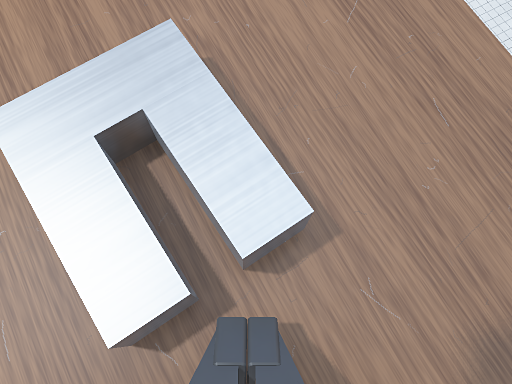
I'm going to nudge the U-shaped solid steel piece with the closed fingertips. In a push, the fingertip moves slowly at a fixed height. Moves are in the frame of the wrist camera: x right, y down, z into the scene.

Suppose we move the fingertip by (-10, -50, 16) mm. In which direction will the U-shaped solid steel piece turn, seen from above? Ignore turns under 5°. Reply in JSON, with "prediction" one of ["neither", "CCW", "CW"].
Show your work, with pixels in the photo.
The push goes from (247, 327) to (221, 174).
In the photo, it goes mostly up.
The center of mass is at (147, 168).
The push's line passes right of the center of mass.
Pushing up, right of the center of mass, turns it counterclockwise.
Answer: {"prediction": "CCW"}
